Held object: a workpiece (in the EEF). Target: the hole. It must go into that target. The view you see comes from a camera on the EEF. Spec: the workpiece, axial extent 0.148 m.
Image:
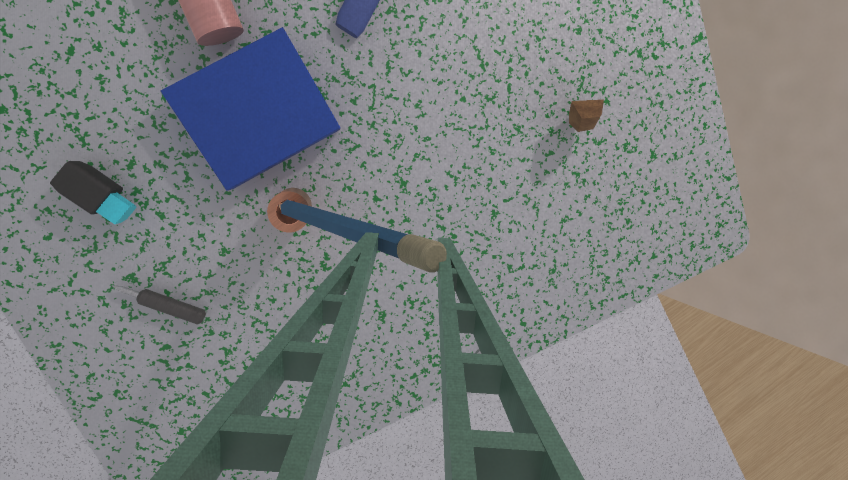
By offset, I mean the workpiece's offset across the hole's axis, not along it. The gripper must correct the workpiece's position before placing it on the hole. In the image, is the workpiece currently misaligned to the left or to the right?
To the left
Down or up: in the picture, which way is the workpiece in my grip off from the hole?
up
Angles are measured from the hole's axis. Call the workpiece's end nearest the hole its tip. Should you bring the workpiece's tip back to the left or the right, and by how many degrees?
The right, 21°
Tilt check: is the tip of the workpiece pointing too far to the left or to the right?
left
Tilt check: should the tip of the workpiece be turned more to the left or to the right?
right
